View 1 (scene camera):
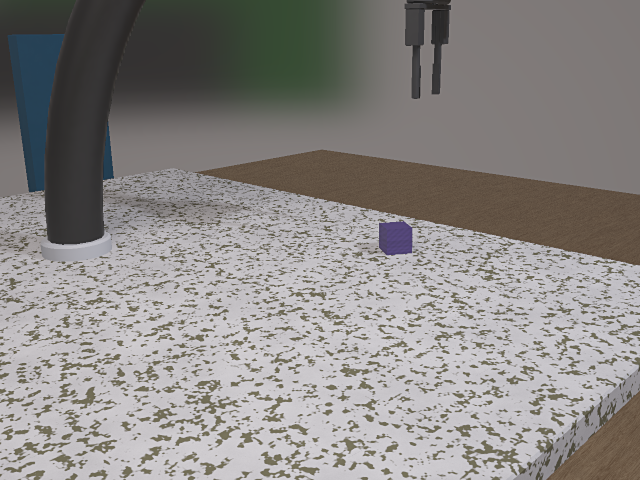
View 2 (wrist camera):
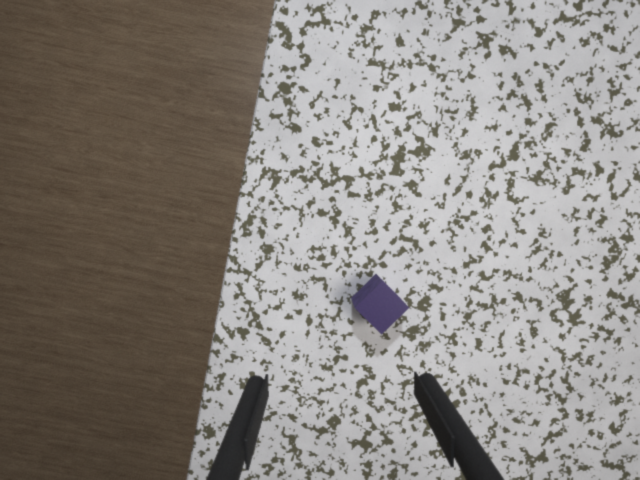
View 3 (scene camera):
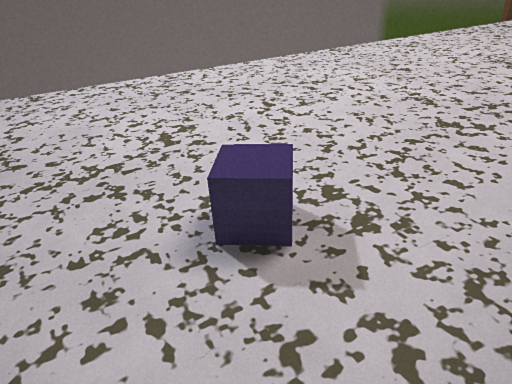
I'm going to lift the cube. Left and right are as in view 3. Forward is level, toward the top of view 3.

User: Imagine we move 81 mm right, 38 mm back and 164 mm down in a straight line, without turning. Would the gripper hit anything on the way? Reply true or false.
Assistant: false
